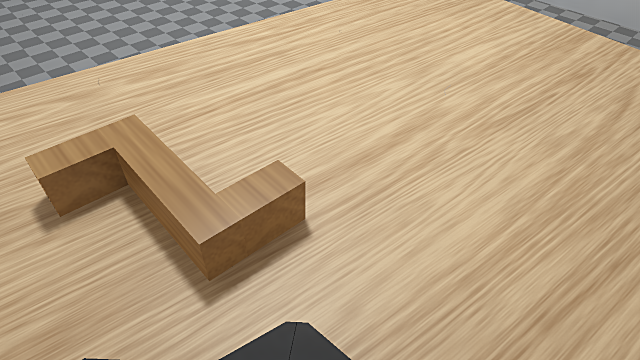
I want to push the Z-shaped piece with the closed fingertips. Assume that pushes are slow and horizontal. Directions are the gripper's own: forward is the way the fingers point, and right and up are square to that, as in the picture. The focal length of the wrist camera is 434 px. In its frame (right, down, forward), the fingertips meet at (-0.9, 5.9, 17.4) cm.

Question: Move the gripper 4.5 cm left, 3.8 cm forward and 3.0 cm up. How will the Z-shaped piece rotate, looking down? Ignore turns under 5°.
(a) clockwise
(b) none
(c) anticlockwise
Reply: b
